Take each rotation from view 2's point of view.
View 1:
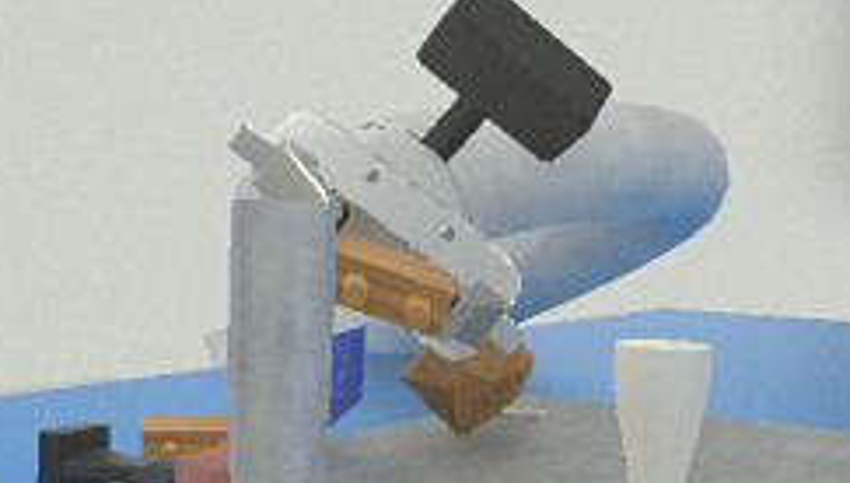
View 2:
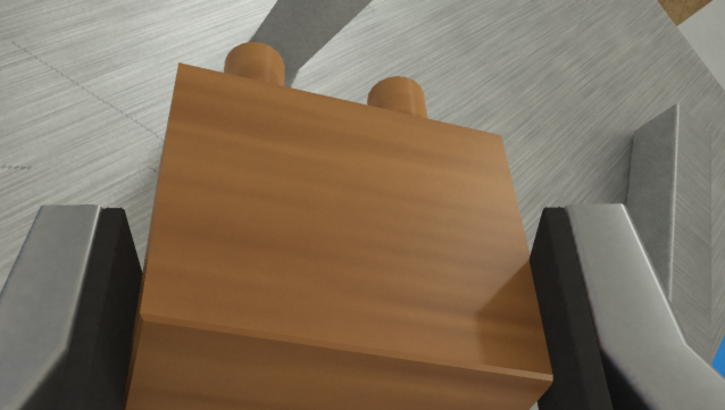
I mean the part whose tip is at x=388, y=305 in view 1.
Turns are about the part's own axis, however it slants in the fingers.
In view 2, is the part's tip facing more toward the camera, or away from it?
away
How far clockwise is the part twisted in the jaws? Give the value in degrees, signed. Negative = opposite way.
17
